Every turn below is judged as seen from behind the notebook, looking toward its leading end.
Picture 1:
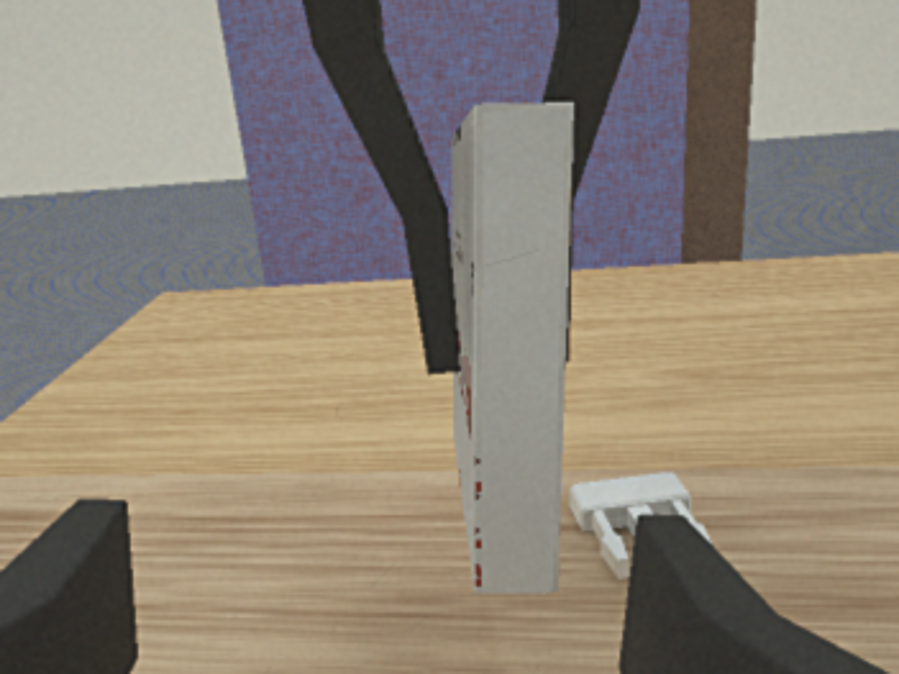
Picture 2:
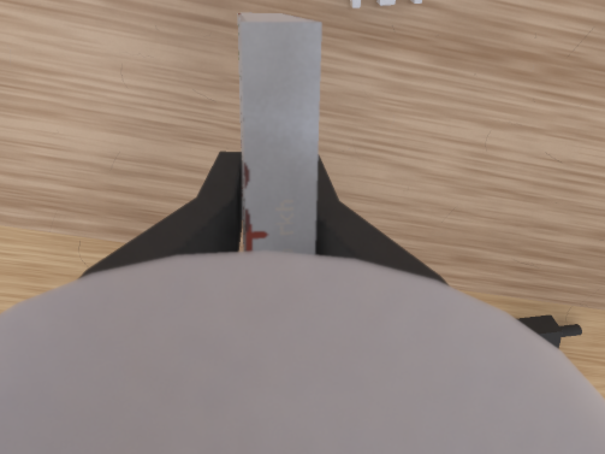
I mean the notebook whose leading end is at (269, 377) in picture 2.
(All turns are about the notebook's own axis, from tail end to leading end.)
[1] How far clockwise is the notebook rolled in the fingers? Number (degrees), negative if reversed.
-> -5
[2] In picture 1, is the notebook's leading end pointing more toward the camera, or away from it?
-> Toward
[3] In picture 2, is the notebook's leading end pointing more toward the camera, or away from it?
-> Away
